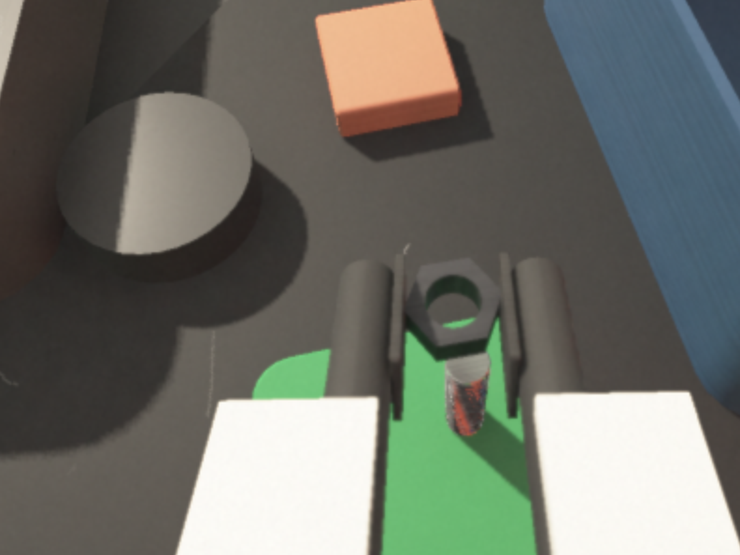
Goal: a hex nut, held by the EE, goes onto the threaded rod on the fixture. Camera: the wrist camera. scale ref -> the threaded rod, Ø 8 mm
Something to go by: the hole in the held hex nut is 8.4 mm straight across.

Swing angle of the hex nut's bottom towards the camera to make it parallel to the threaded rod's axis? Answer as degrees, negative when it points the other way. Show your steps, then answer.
If it were straight, the hex nut would be seen about 23° from end-on
It's seen about 23° from end-on
Its top leans 23 - 23 = 0°
Answer: 0
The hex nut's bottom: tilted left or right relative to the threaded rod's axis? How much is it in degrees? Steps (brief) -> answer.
Bottom at (452, 318)
10 mm back along its center line: (453, 291)
If it were straight, that would be at (453, 291)
The difference has a component of 0.0 px right
At about 7.0 px/mm, that's 0.0 / 7.0 = 0.0 mm
Its top leans asin(0.0 / 10) = 0° that way
Answer: 0°
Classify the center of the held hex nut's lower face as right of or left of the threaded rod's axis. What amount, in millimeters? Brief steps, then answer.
Bottom at (452, 318), threaded rod at (468, 362)
Gap along the axis ≈ 19.0 mm
Pushed straight on, it lands at (452, 362)
Its miss has a component of 16.1 px left
Scale that way ≈ 5.87 px/mm
Offset = 16.1 / 5.87 = 2.7 mm
Answer: Left, 2.7 mm
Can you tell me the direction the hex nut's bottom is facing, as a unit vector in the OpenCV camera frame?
[-0.03, 0.53, 0.84]
